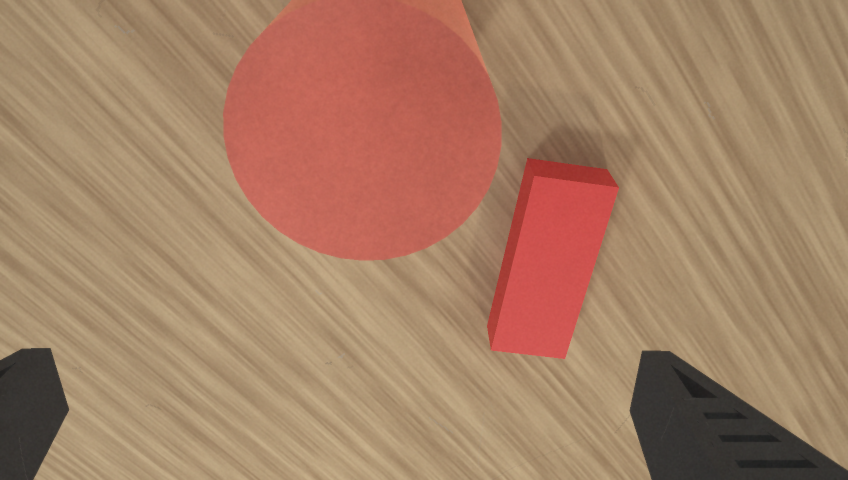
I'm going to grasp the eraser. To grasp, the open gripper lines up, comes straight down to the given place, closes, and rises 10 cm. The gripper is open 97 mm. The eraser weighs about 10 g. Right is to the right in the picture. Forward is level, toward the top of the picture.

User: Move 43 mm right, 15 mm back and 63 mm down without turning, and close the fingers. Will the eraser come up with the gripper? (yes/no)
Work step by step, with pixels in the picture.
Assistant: Open fingertips: [351, 262] and [720, 264]
Their height above the table: 8 mm
Way in: clear.
The fingers overlap it by 4 mm from their tips.
Width at the pads: 21 mm
Once gripped, the pads press on it head-on.
Weight: about 10 g
Center of mass: [547, 263], 1 mm horizontally from the middle of where it's gripped
The pads can hold that.
Answer: yes
